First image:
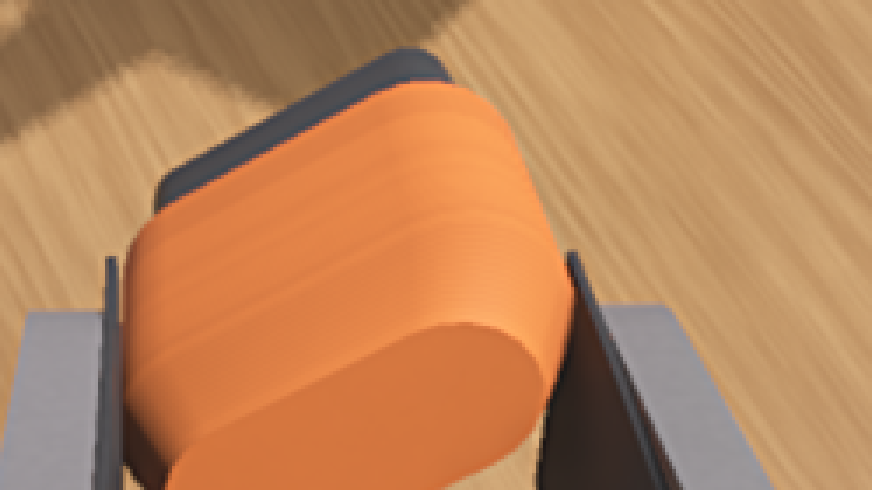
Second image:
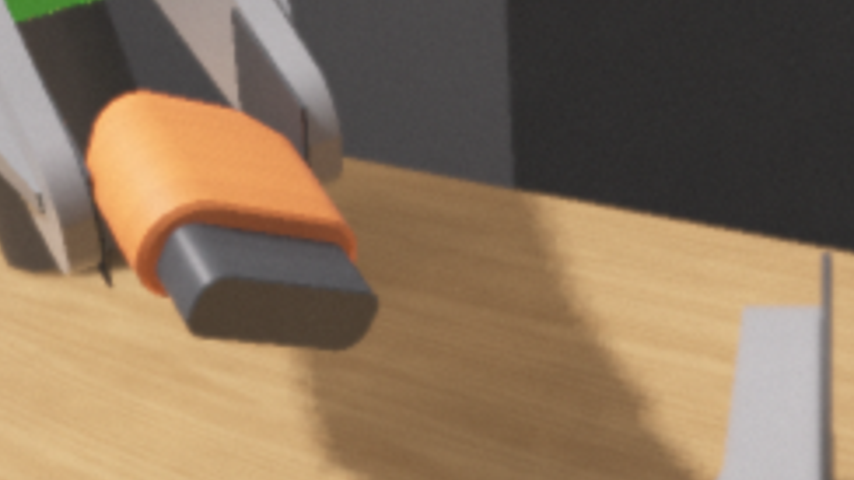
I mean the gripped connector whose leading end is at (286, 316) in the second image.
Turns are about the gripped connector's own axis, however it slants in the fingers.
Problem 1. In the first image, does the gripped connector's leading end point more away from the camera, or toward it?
away
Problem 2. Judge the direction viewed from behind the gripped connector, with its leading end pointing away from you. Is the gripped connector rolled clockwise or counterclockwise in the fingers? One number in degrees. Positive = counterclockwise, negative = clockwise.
+31
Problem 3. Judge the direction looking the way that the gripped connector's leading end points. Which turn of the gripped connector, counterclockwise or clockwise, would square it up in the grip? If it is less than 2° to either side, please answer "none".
clockwise
